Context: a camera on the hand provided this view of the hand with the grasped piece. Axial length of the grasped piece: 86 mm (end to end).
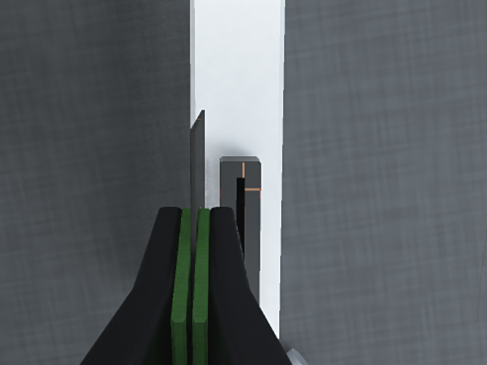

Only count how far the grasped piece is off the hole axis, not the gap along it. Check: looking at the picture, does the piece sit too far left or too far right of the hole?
Too far left

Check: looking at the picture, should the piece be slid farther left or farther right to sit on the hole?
Farther right

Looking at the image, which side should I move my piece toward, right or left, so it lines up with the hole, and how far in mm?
Right, 12 mm

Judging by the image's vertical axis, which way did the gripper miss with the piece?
Up

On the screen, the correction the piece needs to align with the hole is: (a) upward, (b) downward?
(b) downward

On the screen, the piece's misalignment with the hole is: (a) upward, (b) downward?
(a) upward
